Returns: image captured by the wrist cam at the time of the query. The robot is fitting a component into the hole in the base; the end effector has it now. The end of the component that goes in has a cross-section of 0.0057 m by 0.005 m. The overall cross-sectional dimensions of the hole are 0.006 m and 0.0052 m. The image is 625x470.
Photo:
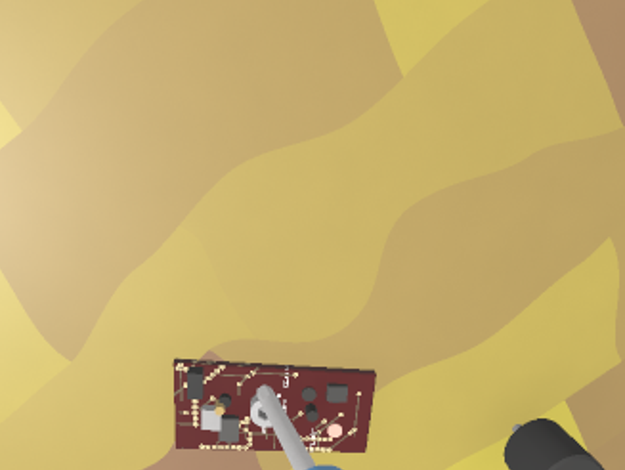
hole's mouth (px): [266, 413]
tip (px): [264, 392]
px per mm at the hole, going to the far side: 2.4
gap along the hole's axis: 20 mm
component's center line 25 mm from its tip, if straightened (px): [266, 423]
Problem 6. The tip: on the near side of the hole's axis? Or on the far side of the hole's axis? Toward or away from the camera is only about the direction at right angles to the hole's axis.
near side
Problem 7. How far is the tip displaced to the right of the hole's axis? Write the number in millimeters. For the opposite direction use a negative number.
0
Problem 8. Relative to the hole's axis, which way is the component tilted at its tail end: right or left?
right
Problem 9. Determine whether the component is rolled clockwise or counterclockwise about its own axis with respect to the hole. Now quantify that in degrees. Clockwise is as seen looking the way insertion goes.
Unclear from this view: probably between 21 degrees clockwise and 13 degrees counterclockwise. I'd look again from closer, or from another side.
